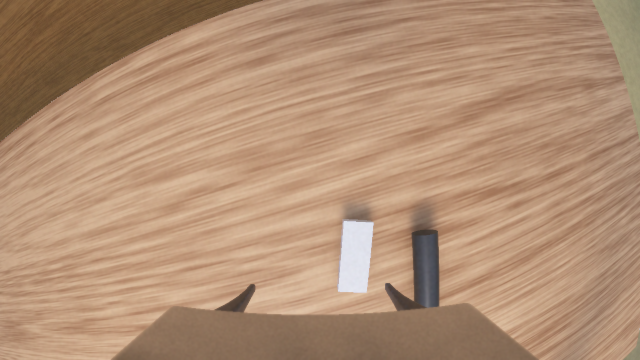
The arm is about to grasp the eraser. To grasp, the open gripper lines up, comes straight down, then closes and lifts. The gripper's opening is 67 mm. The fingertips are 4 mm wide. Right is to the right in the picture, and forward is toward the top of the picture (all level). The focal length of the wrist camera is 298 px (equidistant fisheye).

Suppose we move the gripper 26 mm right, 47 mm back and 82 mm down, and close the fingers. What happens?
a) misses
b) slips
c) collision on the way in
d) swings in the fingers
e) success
a

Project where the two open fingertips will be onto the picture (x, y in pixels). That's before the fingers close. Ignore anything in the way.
(310, 306) and (391, 303)

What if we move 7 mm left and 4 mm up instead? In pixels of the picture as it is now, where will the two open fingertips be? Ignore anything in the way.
(240, 289) and (372, 289)

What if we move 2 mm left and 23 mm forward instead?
(249, 244) and (382, 243)
